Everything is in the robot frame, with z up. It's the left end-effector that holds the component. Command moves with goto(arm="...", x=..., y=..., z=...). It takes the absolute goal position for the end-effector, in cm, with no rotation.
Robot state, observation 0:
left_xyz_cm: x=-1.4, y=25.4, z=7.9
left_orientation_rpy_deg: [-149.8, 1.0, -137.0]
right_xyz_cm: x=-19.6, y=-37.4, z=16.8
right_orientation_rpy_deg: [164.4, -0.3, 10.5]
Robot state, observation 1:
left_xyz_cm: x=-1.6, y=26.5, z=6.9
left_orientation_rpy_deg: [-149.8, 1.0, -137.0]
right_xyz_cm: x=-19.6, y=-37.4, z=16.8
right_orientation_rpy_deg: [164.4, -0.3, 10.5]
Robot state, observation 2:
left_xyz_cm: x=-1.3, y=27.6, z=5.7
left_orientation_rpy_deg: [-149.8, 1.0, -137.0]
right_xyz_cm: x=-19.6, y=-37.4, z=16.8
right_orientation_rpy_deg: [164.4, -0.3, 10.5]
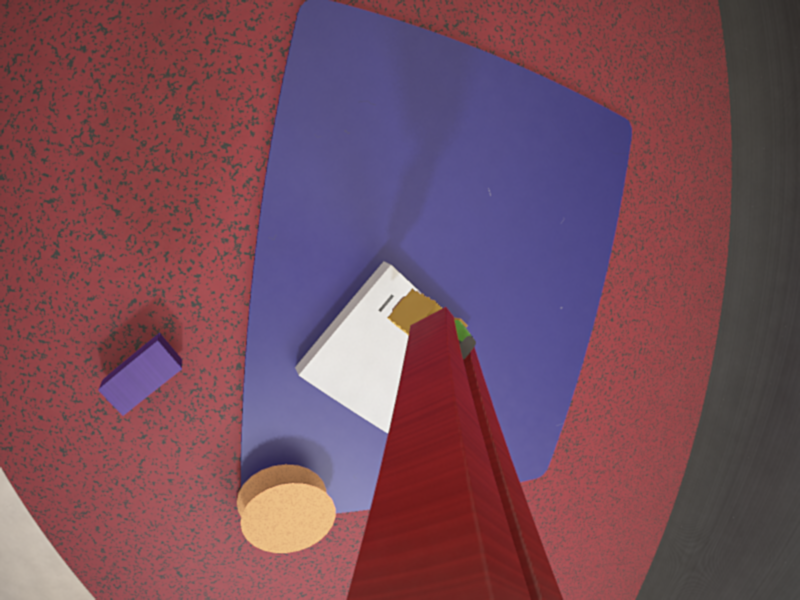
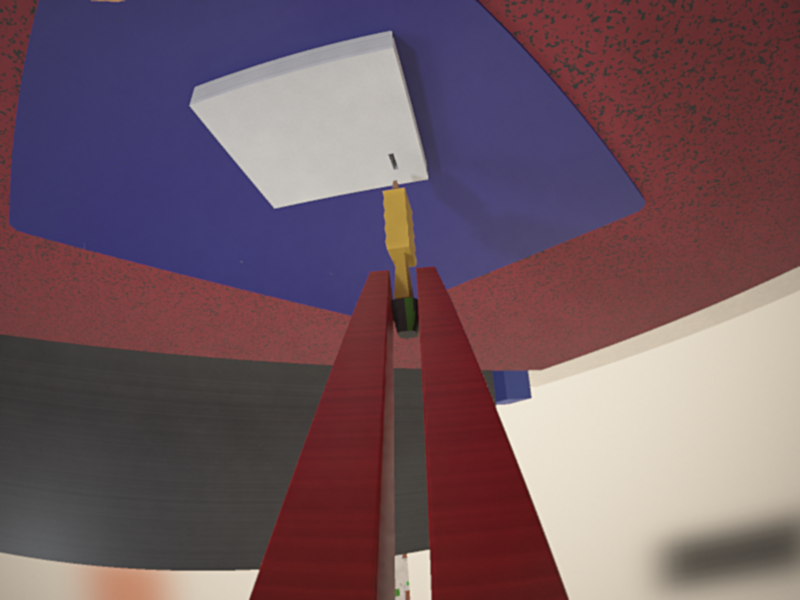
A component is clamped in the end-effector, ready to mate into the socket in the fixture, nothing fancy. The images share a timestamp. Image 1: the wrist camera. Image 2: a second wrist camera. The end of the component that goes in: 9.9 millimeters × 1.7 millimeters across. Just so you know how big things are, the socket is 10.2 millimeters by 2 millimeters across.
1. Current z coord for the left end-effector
5.7 cm
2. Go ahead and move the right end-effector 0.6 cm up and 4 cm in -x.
goto(arm="right", x=-23.6, y=-37.4, z=17.4)
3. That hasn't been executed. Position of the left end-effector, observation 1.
x=-1.6, y=26.5, z=6.9
